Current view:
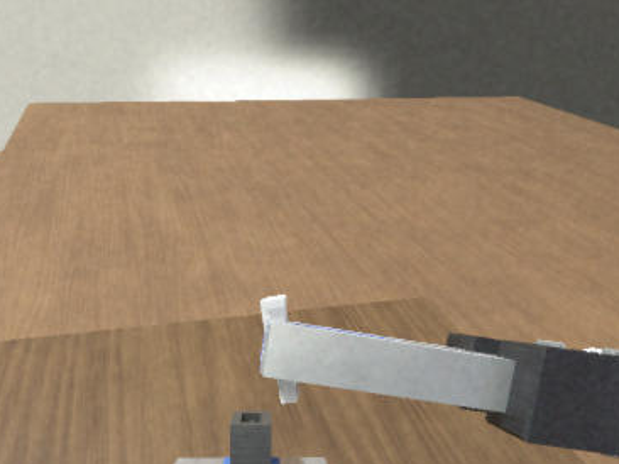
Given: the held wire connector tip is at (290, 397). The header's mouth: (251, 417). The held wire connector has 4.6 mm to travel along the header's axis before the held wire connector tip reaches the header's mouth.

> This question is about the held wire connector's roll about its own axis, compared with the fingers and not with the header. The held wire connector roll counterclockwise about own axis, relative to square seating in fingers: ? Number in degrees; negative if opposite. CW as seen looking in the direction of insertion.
-6
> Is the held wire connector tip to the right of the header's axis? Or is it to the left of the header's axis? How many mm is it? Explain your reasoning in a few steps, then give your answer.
Tip at (290, 397), header at (251, 417)
Gap along the axis ≈ 4.6 mm
Pushed straight in, it lands at (290, 415)
Its miss has a component of 39.2 px right
Scale that way ≈ 3.86 px/mm
Offset = 39.2 / 3.86 = 10.2 mm
Final answer: Right, 10.2 mm
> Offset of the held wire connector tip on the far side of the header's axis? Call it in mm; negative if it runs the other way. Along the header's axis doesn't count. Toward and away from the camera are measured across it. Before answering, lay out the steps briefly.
Tip at (290, 397), header at (251, 417)
Gap along the axis ≈ 4.6 mm
Pushed straight in, it lands at (290, 415)
Its miss has a component of 2.9 px to the far side
Scale that way ≈ 0.8 px/mm
Offset = 2.9 / 0.8 = 3.6 mm
Final answer: 3.6
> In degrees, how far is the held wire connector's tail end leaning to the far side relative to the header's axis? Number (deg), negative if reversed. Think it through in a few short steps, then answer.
If it were straight, the held wire connector would be seen about 80° from end-on
It's seen about 76° from end-on
Its tail end leans 80 - 76 = 4° to the near side, so its tip points to the far side
Final answer: -4
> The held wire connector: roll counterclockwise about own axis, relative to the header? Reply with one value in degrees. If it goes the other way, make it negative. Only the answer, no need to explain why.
-5
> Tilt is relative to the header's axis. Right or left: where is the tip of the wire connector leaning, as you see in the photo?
right
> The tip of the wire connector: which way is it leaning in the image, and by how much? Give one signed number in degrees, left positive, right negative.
-9°
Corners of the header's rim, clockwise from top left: (242, 413), (261, 413), (261, 422), (240, 422)
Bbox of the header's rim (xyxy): [240, 413, 261, 422]
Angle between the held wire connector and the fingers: 108 degrees
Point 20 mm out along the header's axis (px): (251, 339)
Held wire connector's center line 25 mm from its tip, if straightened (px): (291, 301)
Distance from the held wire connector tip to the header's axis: 10.8 mm
